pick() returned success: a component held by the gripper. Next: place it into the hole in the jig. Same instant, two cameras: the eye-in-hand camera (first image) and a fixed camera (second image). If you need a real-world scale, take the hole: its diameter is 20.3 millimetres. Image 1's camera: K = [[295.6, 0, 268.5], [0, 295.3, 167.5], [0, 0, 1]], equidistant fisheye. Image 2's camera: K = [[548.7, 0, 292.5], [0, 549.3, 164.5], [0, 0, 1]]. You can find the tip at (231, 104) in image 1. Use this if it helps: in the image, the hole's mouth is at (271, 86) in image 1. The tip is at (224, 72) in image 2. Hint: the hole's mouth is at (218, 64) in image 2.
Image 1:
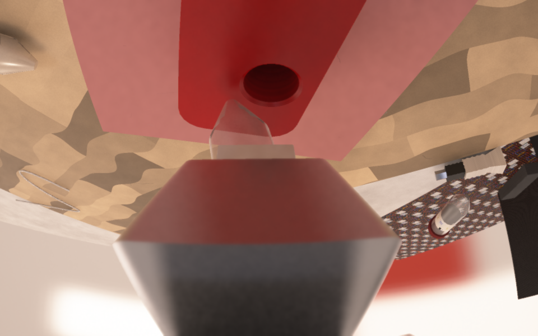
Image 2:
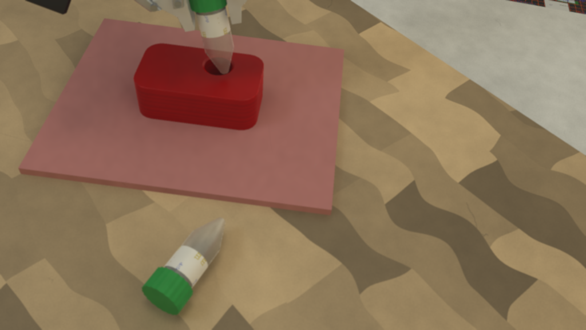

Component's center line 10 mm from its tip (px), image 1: (235, 122)
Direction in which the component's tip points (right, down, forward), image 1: [-0.24, -0.77, 0.60]
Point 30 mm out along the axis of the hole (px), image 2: (217, 30)
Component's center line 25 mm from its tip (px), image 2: (217, 39)
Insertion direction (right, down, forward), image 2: [-0.07, 0.65, 0.76]
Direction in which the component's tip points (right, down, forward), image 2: [0.13, 0.79, 0.60]
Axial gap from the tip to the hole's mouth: 0.5 cm
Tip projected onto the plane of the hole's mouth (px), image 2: (224, 77)
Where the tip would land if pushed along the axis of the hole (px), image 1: (232, 94)
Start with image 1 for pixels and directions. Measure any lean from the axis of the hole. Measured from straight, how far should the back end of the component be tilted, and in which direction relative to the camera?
11°, away from the camera
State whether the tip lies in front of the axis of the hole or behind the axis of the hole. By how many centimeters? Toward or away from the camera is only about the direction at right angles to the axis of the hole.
Behind, 0.5 cm
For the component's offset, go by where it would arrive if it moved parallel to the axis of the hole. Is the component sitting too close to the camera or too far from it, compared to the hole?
Too far
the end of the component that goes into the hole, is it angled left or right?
left
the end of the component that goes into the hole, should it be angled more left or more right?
right
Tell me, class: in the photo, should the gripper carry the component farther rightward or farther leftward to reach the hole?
It should carry it farther rightward.
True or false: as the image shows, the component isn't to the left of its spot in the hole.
False
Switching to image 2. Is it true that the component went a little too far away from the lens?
No
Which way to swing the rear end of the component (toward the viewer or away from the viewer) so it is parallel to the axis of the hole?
Toward
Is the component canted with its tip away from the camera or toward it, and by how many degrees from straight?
Tip toward the camera, 14°
